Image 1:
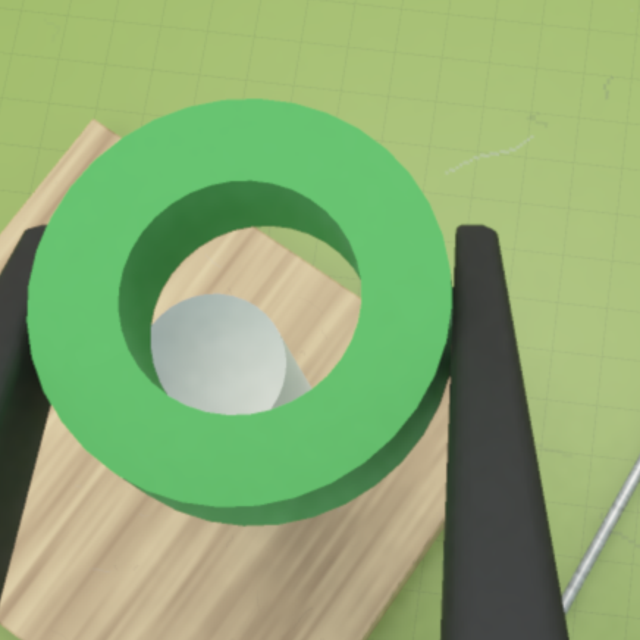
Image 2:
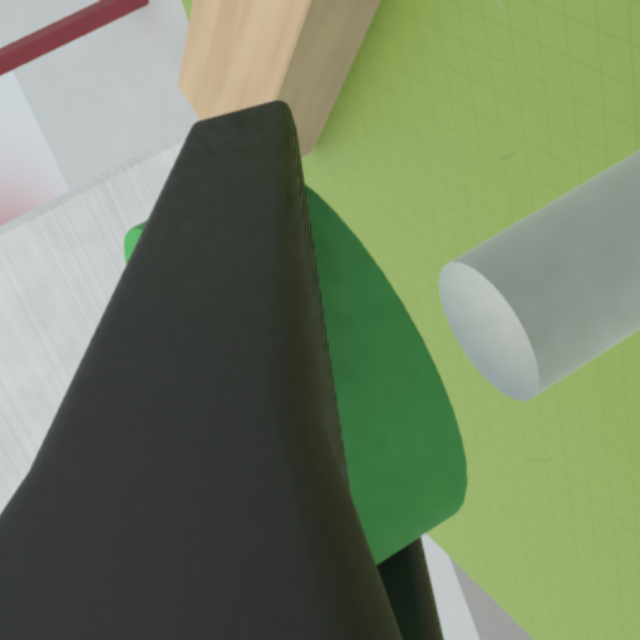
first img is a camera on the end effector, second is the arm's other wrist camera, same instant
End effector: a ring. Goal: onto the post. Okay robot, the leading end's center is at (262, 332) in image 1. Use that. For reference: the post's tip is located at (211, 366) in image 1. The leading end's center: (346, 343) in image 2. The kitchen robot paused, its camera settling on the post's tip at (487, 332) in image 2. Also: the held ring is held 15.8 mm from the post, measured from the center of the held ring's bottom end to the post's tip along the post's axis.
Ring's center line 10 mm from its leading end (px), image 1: (246, 306)
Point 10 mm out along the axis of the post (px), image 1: (193, 345)
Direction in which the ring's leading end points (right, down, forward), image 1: [0.00, 0.27, 0.96]
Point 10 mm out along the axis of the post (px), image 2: (412, 378)
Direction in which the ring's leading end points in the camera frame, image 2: [0.83, -0.49, 0.26]
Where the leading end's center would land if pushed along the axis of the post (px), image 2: (471, 269)
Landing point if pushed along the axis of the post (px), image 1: (283, 365)

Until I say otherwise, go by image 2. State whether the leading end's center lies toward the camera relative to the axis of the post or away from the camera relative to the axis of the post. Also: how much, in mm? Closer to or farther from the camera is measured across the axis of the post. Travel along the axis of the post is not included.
Toward, 5.0 mm

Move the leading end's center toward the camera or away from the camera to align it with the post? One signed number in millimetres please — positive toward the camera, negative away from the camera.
-5.0

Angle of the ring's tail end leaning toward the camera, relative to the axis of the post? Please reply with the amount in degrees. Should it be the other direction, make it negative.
0

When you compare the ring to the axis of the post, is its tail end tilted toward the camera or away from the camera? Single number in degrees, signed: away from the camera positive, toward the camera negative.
0
